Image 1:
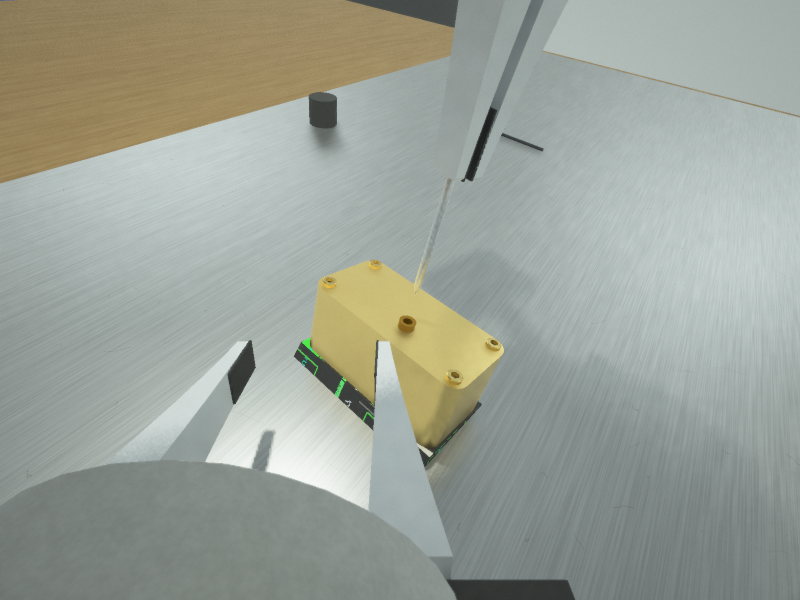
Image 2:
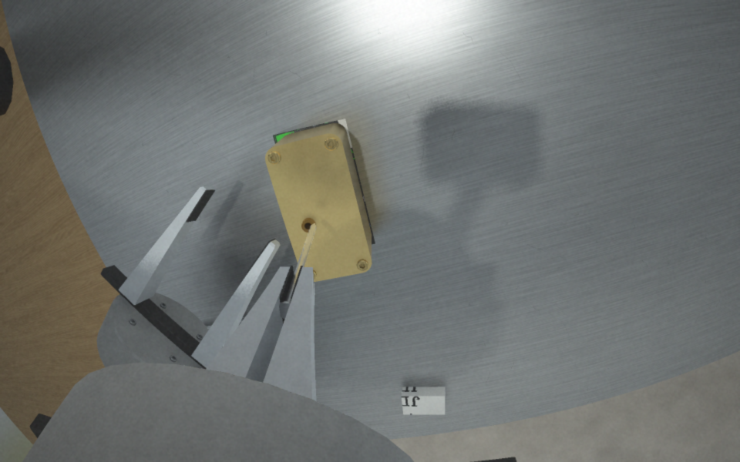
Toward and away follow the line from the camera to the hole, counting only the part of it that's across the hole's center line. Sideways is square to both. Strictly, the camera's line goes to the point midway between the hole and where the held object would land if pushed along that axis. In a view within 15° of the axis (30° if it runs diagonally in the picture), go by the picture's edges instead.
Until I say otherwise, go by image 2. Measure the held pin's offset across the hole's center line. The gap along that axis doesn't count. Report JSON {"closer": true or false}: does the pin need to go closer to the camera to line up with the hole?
{"closer": false}
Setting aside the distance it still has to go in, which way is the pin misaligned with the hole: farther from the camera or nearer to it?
Nearer
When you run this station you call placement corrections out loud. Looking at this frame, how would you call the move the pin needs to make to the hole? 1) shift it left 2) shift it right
1
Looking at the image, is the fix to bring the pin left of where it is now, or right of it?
The fix is to bring it left.
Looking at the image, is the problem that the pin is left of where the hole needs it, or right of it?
It's right of it.
